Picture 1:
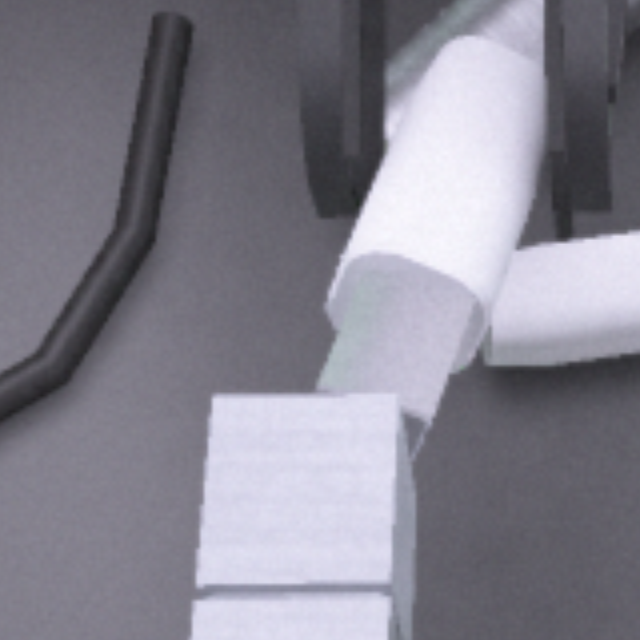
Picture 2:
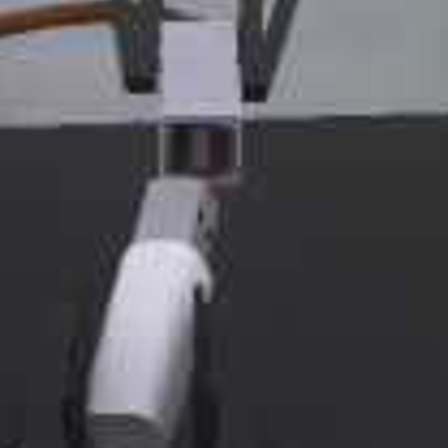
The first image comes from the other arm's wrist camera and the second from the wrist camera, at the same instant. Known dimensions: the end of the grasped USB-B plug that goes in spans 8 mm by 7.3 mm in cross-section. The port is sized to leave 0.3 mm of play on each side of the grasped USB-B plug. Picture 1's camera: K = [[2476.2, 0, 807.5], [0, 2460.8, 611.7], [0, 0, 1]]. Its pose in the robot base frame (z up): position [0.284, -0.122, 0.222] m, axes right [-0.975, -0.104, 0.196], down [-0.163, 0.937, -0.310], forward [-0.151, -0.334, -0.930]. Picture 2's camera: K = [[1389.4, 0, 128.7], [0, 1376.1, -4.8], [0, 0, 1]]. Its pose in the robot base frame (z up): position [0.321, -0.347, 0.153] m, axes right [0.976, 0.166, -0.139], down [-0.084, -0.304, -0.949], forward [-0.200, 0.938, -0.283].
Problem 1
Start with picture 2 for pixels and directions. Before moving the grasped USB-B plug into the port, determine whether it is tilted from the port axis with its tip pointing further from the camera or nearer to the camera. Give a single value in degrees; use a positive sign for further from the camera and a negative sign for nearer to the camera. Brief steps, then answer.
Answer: Tip at x=186, y=195
30 mm back along its center line: x=138, y=386
If it were straight, that would be at x=190, y=357
The difference has a component of 35.1 px further from the camera
At about 6.36 px/mm, that's 35.1 / 6.36 = 5.5 mm
Its tail end leans asin(5.5 / 30) = 11° that way, so its tip points nearer to the camera
So: -11
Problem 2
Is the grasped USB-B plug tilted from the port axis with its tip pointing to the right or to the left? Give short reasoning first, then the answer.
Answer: Tip at x=186, y=195
30 mm back along its center line: x=138, y=386
If it were straight, that would be at x=190, y=357
The difference has a component of 53.3 px to the left
At about 8.7 px/mm, that's 53.3 / 8.7 = 6.1 mm
Its tail end leans asin(6.1 / 30) = 12° that way, so its tip points to the right
So: right
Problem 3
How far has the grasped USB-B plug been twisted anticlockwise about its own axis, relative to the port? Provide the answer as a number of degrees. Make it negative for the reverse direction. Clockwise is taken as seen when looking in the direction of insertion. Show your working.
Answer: Across its tip, its midline runs from x=161, y=198 to x=212, y=193
Matched to the port, that would run from x=159, y=191 to x=213, y=199
So it's rolled about 21° anticlockwise
So: 21
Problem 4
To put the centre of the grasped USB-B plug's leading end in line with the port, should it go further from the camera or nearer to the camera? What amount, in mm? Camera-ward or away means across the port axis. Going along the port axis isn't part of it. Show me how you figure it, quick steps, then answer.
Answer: Picture 2: tip at x=186, y=195, port at x=200, y=150
Picture 1: tip at x=359, y=438, port at x=318, y=450
Let g be the gap along the axis, d the offset away from picture 2's camera, and s the offset to the right in picture 2
s ≈ -2.0 mm
In picture 2 it looks 6.0 mm out along the axis: 0.59 g + 0.81 d + 0.01 s = 6.0
In picture 1 it looks 0.9 mm out along the axis: 0.83 g - 0.56 d - 0.06 s = 0.9
Solving: g = 4.0 mm, d = 4.5 mm
So: nearer, 4.5 mm
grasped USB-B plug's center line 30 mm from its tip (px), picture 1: x=469, y=151
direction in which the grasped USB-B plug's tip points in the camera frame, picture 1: [-0.14, 0.73, -0.67]
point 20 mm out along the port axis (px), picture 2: x=204, y=246
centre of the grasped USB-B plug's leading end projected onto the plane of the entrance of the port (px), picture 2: x=186, y=177
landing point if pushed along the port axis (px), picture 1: x=356, y=491
